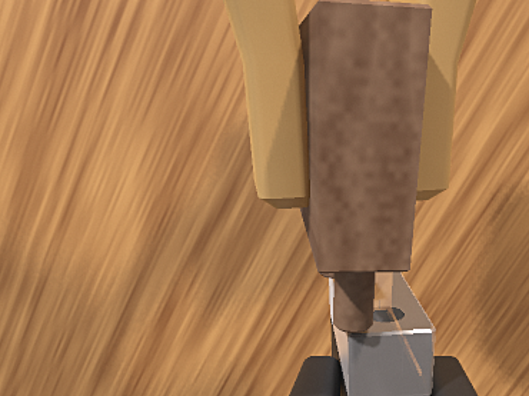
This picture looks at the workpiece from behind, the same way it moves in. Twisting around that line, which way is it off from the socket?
Counterclockwise.

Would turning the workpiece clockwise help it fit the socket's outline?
Yes.

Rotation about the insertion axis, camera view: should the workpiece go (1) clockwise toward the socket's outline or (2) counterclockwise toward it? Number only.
1

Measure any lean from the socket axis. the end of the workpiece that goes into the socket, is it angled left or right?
left

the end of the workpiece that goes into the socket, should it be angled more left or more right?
right

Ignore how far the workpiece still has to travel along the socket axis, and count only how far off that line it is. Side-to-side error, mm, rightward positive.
-5.5 mm

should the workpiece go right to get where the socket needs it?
yes

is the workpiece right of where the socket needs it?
no

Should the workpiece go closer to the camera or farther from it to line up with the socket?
Farther

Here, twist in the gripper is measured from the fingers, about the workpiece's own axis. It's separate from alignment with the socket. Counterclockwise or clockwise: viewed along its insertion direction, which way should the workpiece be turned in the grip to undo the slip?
It should be turned counterclockwise in the grip.

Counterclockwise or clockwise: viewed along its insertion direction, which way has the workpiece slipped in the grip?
It has slipped clockwise in the grip.
